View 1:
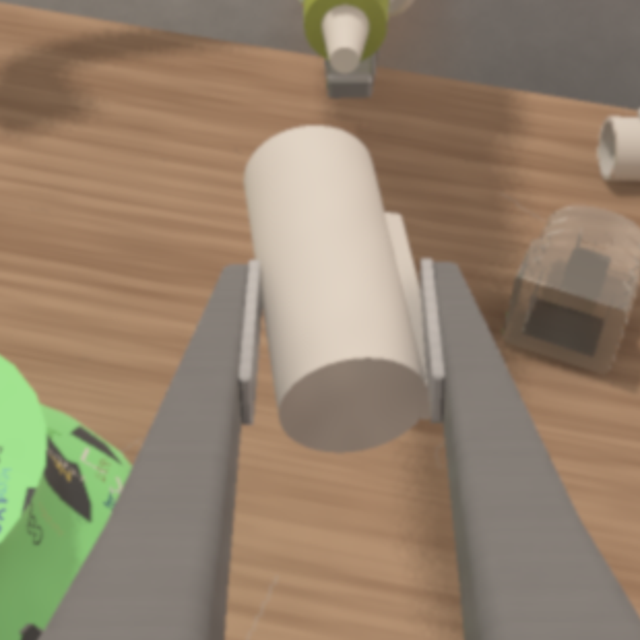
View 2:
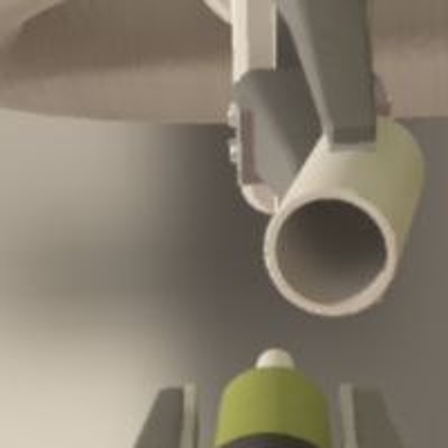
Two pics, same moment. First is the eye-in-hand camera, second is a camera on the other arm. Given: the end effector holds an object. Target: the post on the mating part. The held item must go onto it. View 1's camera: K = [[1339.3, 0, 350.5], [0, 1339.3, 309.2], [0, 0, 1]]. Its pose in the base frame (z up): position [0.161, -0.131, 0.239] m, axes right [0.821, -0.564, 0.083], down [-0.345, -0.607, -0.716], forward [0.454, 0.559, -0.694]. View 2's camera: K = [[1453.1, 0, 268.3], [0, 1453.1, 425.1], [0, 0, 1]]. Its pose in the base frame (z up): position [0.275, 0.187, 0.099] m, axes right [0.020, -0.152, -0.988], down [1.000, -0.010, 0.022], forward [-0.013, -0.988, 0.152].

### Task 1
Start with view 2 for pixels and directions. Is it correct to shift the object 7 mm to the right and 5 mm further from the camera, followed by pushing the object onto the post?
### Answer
No. That move goes the wrong way. Swing the object's rear end 8.8° to the left and 9.1° nearer to the camera, pivoting on its leading end. Move the object 7 mm to the left and 5 mm further from the camera. Then slide it straight on.

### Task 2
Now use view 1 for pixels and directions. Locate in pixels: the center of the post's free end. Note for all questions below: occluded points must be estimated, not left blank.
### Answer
(344, 60)

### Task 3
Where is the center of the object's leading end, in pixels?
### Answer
(308, 174)

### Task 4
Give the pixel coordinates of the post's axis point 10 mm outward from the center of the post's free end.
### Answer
(343, 93)

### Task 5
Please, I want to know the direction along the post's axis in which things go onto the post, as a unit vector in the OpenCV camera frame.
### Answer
[0.01, -0.63, 0.77]

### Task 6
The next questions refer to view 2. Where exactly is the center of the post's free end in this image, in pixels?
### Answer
(275, 364)

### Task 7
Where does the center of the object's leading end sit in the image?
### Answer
(330, 252)

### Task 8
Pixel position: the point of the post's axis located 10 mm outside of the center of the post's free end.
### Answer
(277, 323)

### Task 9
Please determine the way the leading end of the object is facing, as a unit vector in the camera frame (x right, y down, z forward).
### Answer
[-0.18, 0.42, -0.89]

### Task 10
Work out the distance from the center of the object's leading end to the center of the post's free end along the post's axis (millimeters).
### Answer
21 mm

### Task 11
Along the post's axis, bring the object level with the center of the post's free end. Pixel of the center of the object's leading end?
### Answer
(331, 330)

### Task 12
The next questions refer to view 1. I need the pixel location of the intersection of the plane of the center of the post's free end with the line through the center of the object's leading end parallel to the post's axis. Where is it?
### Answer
(312, 100)
